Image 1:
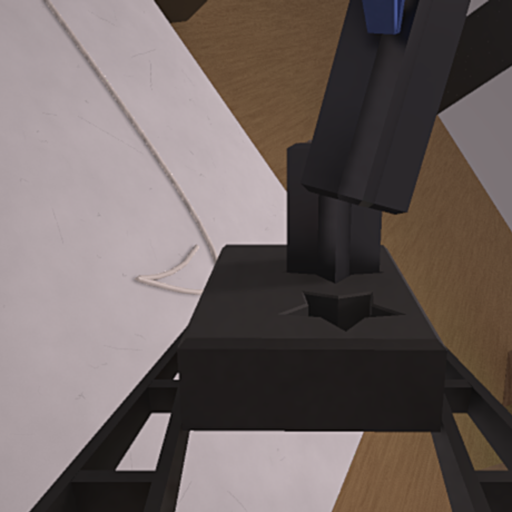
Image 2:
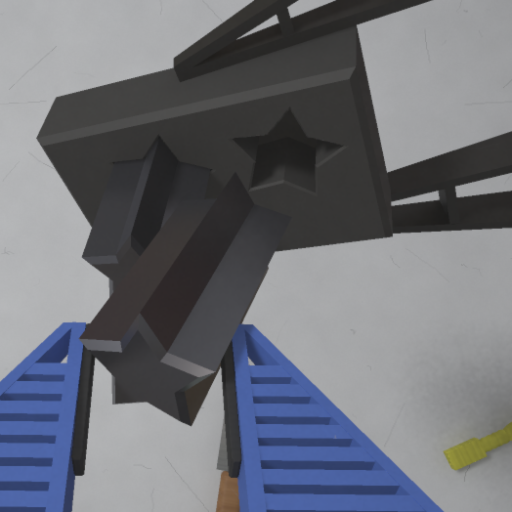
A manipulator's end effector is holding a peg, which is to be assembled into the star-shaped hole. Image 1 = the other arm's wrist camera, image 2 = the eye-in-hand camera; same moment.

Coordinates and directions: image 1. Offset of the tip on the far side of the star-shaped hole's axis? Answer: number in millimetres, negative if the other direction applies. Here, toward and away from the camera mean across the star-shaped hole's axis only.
8.5
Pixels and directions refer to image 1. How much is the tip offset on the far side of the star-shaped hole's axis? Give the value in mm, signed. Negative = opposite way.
8.5
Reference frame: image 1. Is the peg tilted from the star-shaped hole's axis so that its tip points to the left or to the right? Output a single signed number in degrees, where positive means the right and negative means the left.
-14
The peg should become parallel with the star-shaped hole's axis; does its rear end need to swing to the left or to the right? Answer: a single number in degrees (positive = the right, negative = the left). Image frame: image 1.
-14
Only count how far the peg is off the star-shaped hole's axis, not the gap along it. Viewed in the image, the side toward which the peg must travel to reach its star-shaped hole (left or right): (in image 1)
Left
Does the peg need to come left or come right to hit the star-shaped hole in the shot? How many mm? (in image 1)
Left, 1.3 mm
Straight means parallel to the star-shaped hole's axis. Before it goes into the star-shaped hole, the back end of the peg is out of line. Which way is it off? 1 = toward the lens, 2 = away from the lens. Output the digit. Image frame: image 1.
2
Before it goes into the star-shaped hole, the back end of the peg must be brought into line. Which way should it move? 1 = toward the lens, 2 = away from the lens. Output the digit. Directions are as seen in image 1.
1
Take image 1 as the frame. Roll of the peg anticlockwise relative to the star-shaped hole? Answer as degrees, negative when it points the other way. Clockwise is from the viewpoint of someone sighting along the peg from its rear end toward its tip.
4
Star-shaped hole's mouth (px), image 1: (340, 307)
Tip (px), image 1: (349, 202)
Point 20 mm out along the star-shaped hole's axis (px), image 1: (343, 214)
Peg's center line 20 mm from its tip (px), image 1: (375, 110)
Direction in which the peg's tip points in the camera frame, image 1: [-0.26, 0.95, 0.16]
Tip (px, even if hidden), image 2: (237, 221)
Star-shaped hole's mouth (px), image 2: (285, 157)
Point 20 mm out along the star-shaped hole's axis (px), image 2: (279, 218)
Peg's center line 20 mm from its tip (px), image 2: (205, 274)
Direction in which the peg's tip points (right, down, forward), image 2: [0.39, -0.56, 0.73]
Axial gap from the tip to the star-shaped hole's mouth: 21.1 mm
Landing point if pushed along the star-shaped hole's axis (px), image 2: (247, 157)
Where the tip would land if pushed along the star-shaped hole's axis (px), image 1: (346, 295)
